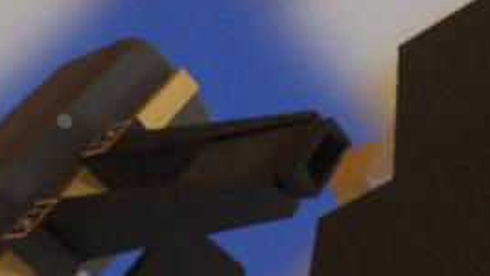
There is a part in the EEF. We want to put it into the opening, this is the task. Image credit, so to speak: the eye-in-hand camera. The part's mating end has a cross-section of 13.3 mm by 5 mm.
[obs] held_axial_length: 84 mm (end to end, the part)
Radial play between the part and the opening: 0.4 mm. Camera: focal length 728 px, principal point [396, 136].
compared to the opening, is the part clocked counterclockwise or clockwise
counterclockwise
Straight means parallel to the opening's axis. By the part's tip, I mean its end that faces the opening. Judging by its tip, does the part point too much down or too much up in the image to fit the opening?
down
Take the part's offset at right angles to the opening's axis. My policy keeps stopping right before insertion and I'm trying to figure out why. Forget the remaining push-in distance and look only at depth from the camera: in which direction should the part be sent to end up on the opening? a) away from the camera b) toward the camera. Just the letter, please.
a
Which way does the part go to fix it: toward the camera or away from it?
Away from the camera, 5.4 mm.
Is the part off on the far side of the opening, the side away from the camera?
No
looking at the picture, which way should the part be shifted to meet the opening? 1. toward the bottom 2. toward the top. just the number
2
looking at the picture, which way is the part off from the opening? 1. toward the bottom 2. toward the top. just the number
1
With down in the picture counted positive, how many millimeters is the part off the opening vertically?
4.5 mm
